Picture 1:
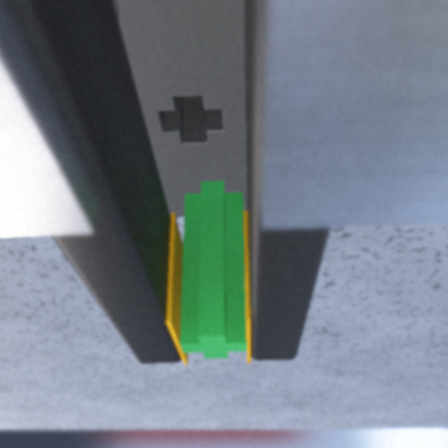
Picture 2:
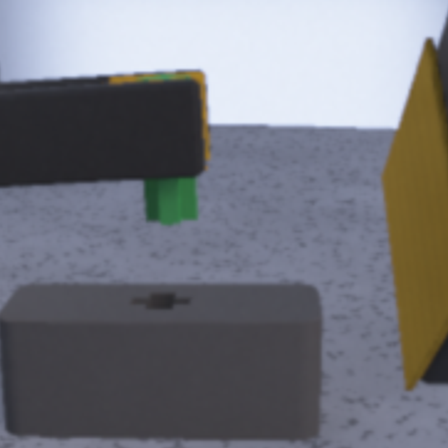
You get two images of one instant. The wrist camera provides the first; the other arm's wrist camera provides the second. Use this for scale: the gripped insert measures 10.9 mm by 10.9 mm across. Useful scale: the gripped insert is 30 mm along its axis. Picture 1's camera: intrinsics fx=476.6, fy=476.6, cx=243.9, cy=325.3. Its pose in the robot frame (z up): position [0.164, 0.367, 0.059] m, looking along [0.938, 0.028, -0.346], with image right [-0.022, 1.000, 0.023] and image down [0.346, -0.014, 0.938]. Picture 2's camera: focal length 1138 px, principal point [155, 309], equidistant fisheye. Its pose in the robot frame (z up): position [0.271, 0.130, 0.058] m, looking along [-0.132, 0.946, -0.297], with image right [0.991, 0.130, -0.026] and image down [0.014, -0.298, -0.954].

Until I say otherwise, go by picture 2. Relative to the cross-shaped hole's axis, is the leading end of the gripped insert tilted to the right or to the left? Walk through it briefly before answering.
Leading end at [172, 218]
30 mm back along its center line: [162, 78]
If it were straight, that would be at [169, 78]
The difference has a component of 6.2 px to the left
At about 4.83 px/mm, that's 6.2 / 4.83 = 1.3 mm
Its back end leans asin(1.3 / 30) = 2° that way, so its leading end points to the right
Answer: right

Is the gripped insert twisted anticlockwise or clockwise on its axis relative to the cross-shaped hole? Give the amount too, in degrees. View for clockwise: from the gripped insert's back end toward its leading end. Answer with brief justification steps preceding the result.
Across its leading end, its midline runs from [146, 220] to [198, 217]
Matched to the cross-shaped hole, that would run from [146, 220] to [198, 217]
So it's rolled about 0°
Answer: 0°

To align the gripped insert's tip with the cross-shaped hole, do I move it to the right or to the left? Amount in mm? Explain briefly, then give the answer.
Leading end at [172, 218], cross-shaped hole at [160, 300]
Gap along the axis ≈ 16.8 mm
Pushed straight in, it lands at [174, 294]
Its miss has a component of 13.4 px to the right
Scale that way ≈ 4.66 px/mm
Offset = 13.4 / 4.66 = 2.9 mm
Answer: left, 2.9 mm

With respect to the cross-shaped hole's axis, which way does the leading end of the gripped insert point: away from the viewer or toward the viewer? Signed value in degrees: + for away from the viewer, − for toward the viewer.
0

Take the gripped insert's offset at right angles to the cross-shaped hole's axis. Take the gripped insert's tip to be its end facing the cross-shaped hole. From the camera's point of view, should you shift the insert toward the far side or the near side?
The near side

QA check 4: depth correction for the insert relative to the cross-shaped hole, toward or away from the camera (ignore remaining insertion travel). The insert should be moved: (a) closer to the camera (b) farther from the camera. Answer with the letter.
a
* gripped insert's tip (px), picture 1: [214, 199]
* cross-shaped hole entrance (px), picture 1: [191, 121]
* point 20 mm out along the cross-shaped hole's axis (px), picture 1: [190, 207]
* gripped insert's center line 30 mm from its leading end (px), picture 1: [214, 346]
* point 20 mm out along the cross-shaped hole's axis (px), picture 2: [158, 208]
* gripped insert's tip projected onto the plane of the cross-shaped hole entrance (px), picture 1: [214, 130]

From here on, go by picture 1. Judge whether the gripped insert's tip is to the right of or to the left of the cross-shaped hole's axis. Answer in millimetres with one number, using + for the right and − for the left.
4.6

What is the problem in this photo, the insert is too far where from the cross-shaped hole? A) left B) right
B
